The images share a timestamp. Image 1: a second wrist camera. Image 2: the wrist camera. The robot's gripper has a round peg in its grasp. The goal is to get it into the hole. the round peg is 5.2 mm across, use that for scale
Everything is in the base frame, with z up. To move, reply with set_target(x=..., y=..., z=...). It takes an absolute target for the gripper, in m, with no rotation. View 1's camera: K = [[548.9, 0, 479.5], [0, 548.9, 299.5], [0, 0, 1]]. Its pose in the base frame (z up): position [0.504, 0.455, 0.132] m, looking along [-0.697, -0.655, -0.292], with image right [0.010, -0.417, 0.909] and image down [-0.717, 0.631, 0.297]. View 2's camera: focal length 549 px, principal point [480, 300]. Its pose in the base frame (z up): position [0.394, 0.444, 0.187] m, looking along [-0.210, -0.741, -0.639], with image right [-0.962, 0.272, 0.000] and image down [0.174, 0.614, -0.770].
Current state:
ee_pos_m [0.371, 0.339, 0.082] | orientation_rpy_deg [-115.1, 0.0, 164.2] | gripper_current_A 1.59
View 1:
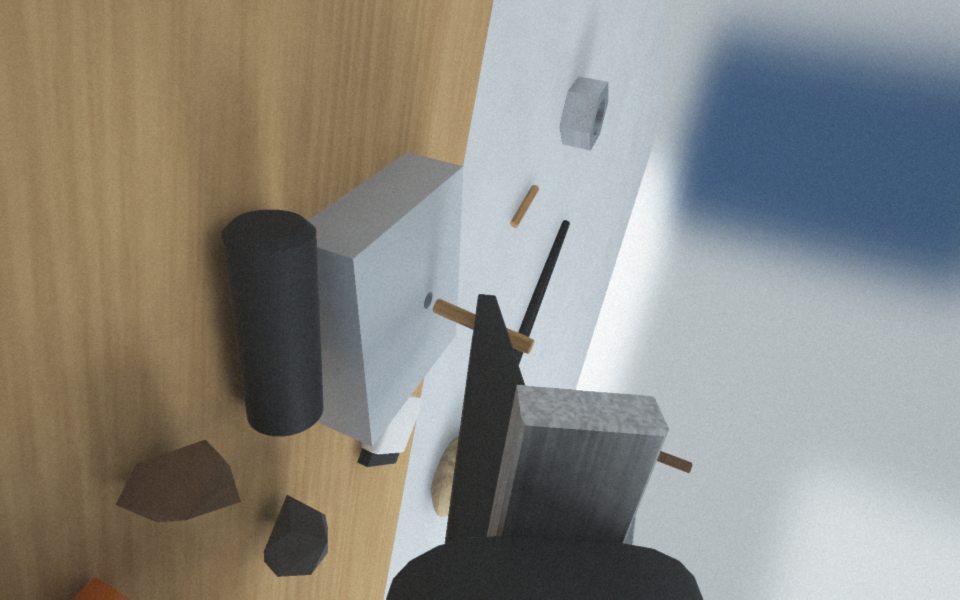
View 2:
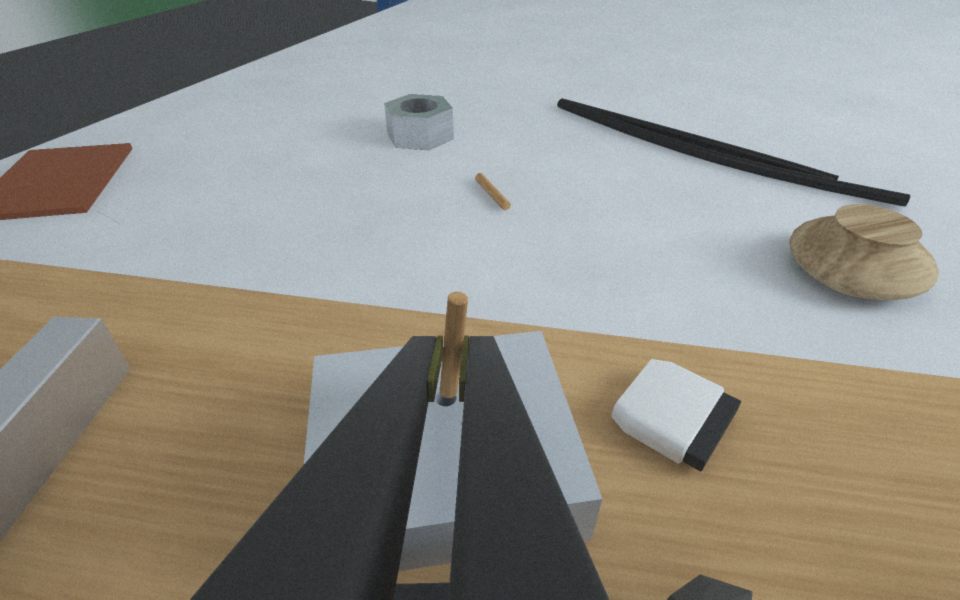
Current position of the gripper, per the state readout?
[0.371, 0.339, 0.082]
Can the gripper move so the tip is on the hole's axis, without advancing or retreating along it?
set_target(x=0.372, y=0.339, z=0.082)
